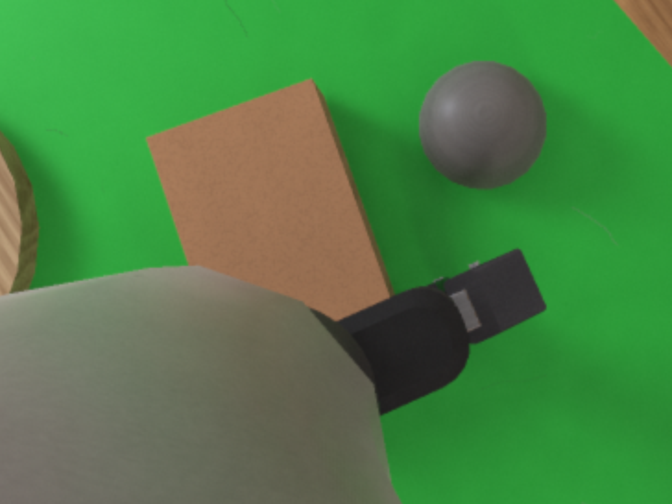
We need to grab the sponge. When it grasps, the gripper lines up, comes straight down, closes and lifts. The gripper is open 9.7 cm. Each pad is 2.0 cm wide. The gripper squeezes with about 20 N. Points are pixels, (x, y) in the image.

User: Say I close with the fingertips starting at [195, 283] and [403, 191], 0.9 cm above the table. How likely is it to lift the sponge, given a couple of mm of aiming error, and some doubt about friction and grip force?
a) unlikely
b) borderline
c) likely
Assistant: c
